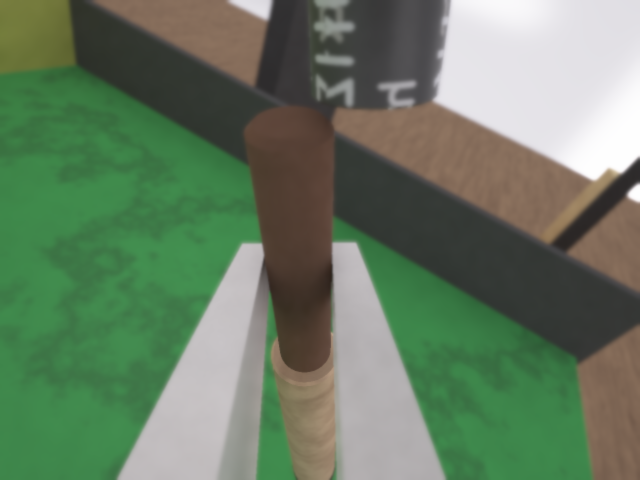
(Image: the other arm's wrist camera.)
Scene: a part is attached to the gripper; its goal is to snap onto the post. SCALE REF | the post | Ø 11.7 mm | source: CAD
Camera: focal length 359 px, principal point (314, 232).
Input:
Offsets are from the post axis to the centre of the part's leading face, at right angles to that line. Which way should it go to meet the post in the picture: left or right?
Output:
Left

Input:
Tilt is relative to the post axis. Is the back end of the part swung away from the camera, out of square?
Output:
Yes

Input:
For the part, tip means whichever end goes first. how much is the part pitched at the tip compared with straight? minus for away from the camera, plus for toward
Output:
+10°

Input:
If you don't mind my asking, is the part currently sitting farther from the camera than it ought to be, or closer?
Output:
farther

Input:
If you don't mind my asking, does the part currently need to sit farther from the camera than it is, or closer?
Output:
closer
